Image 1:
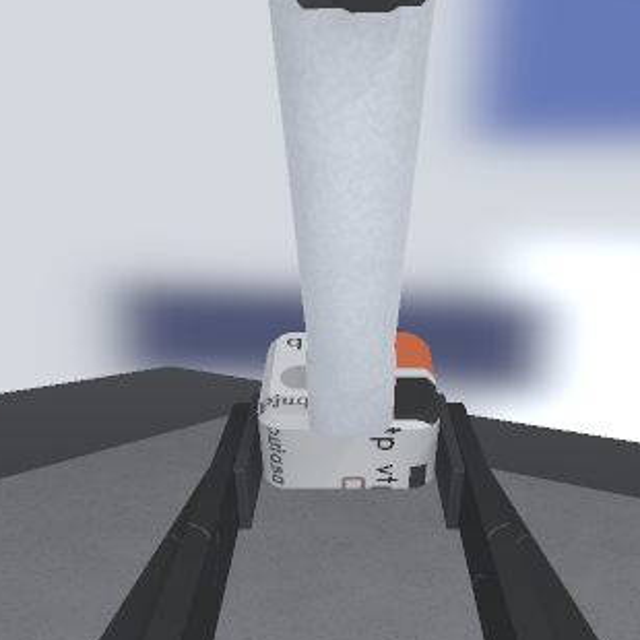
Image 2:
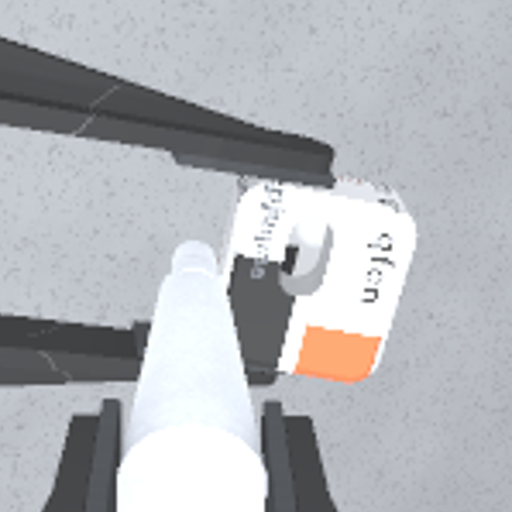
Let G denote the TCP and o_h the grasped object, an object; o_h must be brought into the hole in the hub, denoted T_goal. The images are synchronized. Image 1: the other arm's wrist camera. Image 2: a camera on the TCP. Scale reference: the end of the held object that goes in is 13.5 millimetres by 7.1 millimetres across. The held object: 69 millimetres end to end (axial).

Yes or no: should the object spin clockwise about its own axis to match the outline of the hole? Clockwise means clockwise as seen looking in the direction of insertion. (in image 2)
yes

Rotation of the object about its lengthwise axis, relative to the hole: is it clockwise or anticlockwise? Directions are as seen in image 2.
anticlockwise

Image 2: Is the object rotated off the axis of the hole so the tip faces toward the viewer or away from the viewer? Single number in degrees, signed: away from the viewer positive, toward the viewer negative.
0
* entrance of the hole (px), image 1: [318, 376]
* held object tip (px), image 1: [350, 423]
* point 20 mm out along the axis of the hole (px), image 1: [314, 277]
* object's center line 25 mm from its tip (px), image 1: [351, 280]
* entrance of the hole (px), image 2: [306, 257]
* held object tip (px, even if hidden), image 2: [193, 278]
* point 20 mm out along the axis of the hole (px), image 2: [318, 302]
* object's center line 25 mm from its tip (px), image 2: [192, 339]
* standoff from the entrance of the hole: 4 mm
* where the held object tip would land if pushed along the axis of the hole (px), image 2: [193, 271]
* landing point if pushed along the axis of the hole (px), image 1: [350, 440]

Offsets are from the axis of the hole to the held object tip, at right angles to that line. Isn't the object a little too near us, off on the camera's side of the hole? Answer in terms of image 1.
Yes

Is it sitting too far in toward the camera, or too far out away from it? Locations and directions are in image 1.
Too far in toward the camera
